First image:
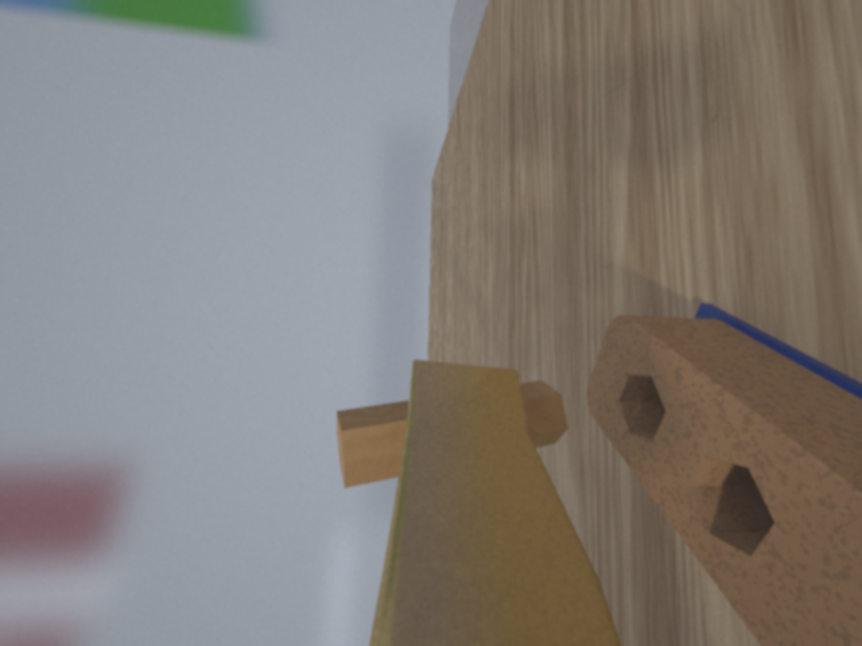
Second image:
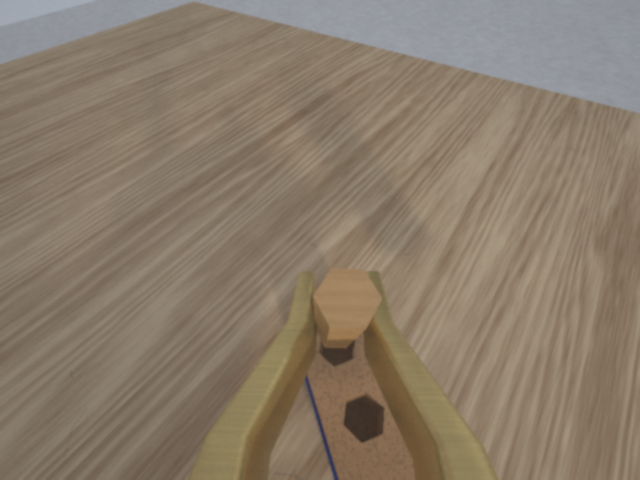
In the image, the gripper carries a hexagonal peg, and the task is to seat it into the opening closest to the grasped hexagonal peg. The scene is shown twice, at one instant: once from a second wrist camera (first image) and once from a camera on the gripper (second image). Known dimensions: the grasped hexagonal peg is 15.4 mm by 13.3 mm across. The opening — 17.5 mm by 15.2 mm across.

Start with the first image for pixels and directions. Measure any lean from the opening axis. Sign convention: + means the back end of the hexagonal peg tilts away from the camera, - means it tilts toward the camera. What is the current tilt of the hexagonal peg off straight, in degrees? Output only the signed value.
-8
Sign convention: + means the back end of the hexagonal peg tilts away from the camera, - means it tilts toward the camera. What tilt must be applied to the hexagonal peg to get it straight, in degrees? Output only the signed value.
+8
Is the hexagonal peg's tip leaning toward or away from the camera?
It's leaning away from the camera.
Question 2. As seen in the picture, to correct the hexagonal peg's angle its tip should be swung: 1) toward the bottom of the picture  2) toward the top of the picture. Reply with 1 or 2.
1
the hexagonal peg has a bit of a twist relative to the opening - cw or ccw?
cw
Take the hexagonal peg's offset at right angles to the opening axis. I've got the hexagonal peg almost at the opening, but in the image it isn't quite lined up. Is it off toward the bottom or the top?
bottom
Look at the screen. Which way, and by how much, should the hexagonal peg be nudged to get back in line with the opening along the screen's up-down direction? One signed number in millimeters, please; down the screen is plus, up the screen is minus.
-2 mm
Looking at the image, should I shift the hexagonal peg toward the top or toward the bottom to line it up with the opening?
Shift it toward the top of the image.
